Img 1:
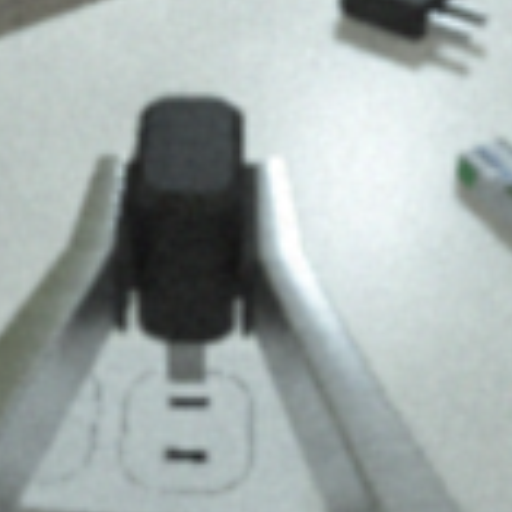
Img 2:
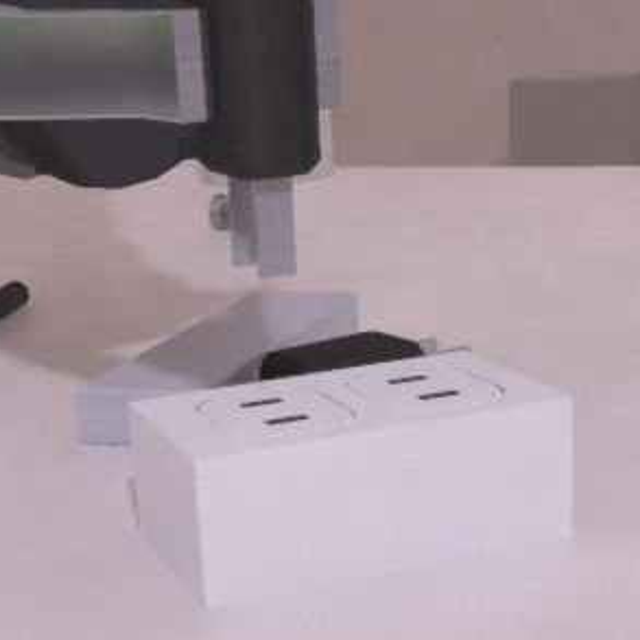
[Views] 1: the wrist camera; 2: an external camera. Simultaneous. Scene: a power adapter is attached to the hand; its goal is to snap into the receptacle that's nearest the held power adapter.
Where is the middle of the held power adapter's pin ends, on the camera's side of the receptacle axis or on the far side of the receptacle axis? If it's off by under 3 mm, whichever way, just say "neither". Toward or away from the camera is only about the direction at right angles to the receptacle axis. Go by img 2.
neither
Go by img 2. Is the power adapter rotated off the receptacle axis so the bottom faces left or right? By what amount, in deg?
0°
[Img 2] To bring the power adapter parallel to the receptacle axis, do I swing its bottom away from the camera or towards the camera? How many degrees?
0°
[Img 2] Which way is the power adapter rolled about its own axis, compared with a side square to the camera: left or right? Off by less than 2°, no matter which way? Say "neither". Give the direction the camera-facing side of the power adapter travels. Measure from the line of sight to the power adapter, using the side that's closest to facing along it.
right
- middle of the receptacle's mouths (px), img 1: (187, 428)
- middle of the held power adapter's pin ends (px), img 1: (188, 352)
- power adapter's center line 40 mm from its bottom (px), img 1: (189, 188)
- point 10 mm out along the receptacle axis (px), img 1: (187, 399)
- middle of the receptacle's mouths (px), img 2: (273, 411)
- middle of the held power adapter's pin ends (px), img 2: (264, 271)
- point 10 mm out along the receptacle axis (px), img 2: (270, 355)
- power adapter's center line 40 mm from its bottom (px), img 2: (249, 21)
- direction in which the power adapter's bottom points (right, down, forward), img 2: [0.06, 0.94, 0.34]
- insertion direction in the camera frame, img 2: [0.06, 0.94, 0.34]
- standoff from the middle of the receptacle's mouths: 25 mm
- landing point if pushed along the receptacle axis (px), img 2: (273, 411)
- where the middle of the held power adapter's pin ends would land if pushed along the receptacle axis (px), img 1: (187, 428)
